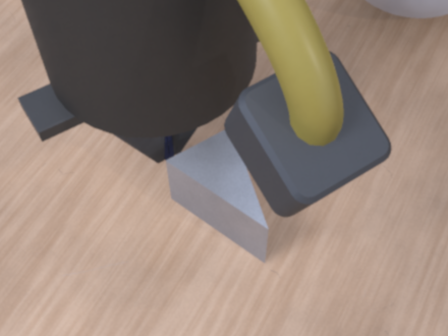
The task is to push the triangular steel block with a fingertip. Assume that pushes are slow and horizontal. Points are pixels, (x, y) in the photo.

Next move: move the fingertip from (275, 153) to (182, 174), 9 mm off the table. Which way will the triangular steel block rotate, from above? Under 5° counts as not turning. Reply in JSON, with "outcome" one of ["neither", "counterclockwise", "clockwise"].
{"outcome": "counterclockwise"}
